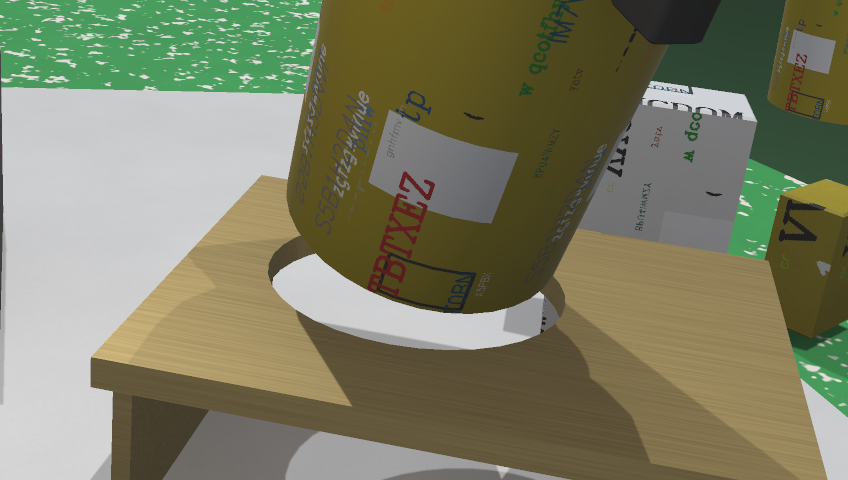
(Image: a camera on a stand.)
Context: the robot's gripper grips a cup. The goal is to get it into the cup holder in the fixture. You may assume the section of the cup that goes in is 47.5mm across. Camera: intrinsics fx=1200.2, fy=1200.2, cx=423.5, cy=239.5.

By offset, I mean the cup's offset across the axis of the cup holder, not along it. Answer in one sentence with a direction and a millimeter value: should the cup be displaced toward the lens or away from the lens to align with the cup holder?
It should be displaced 4.0 mm away from the lens.
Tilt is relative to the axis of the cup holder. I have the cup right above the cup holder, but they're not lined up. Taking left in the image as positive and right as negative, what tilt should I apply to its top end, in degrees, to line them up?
9°
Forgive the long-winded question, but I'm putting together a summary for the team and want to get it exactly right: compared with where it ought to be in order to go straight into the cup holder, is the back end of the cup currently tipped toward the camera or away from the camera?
Toward
